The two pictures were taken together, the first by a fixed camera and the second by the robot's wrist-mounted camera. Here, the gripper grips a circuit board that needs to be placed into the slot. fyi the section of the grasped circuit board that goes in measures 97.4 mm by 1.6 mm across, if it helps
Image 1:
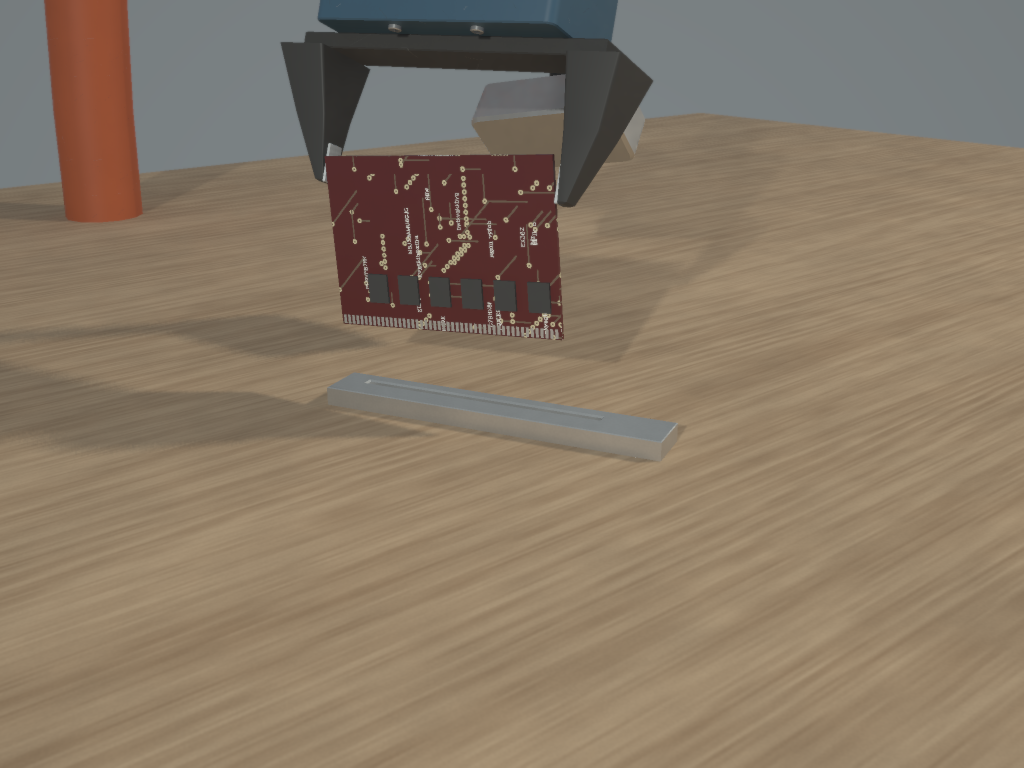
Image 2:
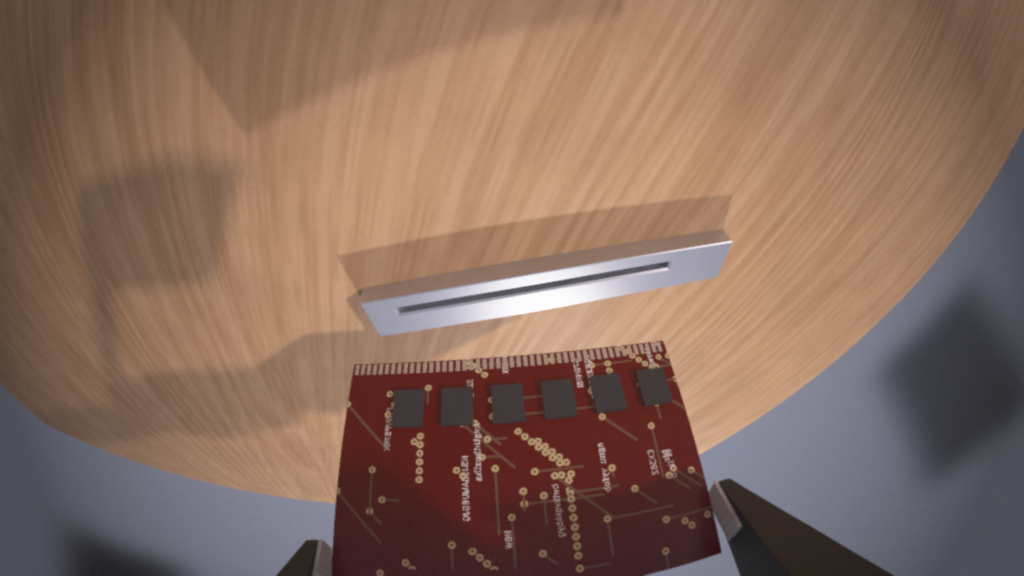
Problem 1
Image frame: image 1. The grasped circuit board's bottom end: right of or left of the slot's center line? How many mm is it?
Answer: 11.7 mm left
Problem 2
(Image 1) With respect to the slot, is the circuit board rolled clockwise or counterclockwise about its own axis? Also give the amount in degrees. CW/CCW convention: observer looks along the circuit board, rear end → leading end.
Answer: 3.3 degrees clockwise
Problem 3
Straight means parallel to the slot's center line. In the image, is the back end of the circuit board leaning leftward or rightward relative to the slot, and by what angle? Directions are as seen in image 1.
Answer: Leftward, 3.6°
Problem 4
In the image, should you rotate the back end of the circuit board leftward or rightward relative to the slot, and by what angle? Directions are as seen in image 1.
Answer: Rightward, 3.6°
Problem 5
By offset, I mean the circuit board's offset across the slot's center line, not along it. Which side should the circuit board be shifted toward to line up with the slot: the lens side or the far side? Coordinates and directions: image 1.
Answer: the lens side
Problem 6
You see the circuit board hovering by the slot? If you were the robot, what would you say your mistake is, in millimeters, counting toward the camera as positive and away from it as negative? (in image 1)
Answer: -6.7 mm
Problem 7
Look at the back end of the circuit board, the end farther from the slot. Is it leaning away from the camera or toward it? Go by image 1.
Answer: Away
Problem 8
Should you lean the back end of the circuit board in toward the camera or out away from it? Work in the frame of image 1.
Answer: toward
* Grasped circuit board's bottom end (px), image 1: [448, 331]
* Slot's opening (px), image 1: [479, 398]
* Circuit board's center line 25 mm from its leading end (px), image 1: [442, 267]
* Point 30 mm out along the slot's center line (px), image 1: [478, 324]
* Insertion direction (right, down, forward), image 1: [0.00, 0.94, 0.34]
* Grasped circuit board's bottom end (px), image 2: [509, 357]
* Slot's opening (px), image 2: [537, 288]
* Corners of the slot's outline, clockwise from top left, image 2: [398, 308], [667, 262], [665, 269], [401, 314]
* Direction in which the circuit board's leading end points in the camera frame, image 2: [-0.07, -0.74, 0.66]
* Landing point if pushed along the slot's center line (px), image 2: [498, 293]
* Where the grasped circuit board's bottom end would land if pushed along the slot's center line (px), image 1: [449, 393]
